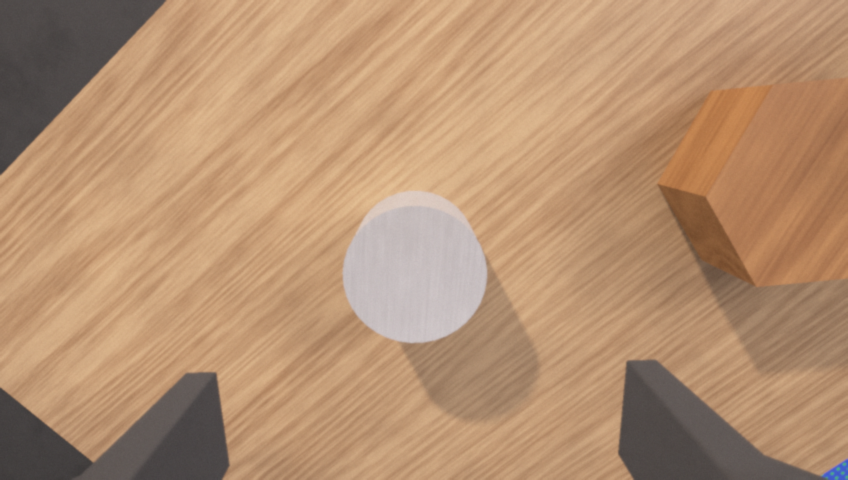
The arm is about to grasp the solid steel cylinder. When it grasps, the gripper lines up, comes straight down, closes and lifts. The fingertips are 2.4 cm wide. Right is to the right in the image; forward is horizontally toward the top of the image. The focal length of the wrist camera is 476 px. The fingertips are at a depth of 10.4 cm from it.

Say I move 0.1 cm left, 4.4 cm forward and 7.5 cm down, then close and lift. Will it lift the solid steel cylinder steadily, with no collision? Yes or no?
No

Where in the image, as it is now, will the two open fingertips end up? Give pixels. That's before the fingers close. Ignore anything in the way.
(291, 178) and (541, 172)

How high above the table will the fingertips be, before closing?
0.8 cm

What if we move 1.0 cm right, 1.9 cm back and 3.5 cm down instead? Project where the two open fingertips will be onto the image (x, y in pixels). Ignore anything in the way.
(309, 406) and (600, 398)

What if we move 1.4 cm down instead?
(245, 386) and (598, 376)

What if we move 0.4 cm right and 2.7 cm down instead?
(276, 361) and (594, 352)
